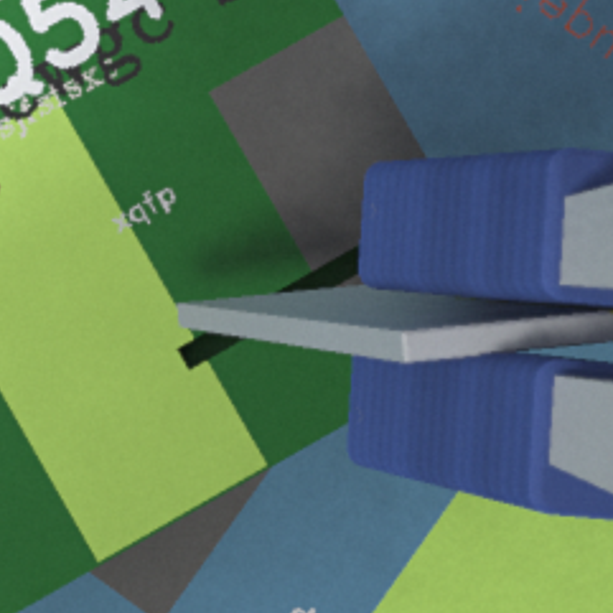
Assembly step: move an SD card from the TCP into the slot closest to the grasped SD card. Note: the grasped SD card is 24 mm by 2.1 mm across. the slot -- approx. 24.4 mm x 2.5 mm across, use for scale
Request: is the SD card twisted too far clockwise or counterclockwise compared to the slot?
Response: clockwise

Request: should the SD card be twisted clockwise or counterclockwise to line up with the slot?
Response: counterclockwise

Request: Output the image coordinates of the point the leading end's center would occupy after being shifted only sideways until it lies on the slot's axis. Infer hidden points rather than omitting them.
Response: (383, 309)

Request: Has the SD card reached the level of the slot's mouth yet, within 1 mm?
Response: no

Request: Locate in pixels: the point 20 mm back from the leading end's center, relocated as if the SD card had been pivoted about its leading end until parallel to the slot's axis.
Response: (461, 317)

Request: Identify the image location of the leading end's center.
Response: (310, 301)

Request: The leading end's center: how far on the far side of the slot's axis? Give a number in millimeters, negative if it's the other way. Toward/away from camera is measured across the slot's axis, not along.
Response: -6

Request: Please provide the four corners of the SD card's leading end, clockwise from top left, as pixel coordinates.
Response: (175, 303), (442, 277), (445, 300), (178, 326)

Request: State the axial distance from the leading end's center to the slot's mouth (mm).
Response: 15

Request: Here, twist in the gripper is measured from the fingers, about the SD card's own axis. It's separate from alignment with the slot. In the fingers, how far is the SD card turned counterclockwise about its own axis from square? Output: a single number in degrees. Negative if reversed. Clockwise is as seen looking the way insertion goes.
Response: 11

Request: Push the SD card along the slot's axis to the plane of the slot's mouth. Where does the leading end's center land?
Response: (223, 292)

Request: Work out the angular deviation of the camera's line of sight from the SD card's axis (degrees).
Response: 30
